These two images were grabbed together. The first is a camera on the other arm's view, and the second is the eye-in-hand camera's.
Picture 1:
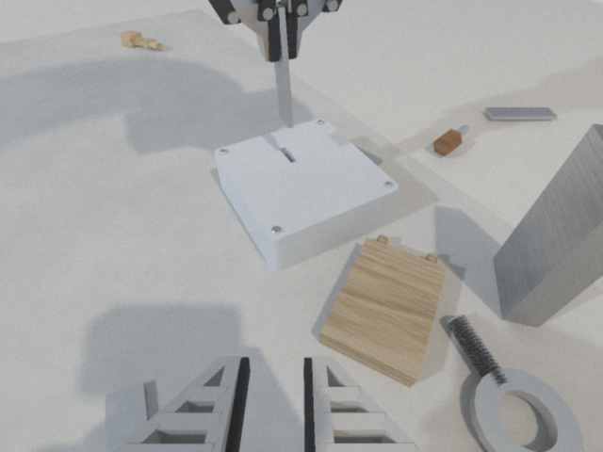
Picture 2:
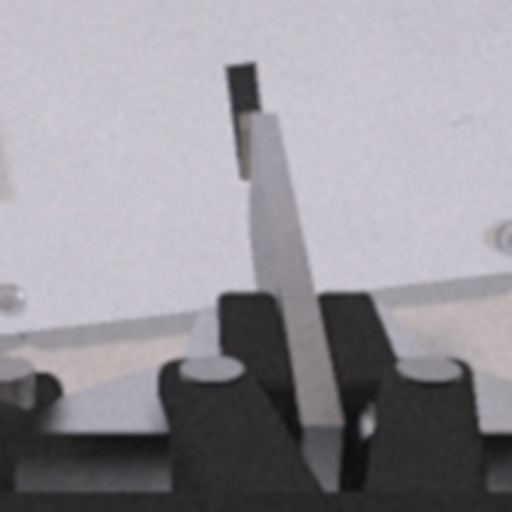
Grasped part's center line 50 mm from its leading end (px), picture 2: (308, 446)
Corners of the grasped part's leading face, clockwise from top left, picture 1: (279, 117), (284, 116), (293, 127), (288, 128)
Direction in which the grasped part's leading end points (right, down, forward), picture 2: [-0.02, -0.44, 0.90]
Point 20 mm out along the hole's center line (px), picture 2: (253, 174)
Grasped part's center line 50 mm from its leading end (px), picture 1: (277, 22)
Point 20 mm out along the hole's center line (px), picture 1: (287, 126)
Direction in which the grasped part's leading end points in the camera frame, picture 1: [0.05, 0.72, 0.69]
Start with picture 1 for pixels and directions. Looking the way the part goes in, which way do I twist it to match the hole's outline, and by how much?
Counterclockwise, 7.9°
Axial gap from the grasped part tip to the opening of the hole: 23.4 mm
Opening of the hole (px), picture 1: (287, 154)
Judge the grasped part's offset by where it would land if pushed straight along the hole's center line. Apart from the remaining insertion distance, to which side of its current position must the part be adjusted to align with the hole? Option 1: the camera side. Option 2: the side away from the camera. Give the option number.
2
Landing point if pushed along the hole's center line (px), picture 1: (287, 156)
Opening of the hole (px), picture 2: (247, 123)
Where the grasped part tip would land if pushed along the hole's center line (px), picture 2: (254, 112)
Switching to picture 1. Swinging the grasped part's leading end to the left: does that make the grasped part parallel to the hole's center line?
Yes
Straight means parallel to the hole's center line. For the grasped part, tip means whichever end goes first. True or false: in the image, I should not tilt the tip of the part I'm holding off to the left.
False
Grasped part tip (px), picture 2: (262, 172)
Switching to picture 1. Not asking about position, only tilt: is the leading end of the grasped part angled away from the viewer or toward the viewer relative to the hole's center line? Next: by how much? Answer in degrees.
Toward, 5.1 degrees
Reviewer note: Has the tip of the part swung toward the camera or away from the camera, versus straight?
The tip has swung 5.1° toward the camera.
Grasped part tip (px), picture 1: (286, 122)
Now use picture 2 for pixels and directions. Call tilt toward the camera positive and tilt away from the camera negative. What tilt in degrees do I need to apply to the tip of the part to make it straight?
-6.2°
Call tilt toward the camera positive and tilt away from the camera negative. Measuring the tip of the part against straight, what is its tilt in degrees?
+6.2°
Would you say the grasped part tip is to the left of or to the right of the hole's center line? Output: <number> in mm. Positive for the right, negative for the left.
1.1
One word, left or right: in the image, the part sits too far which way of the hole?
right
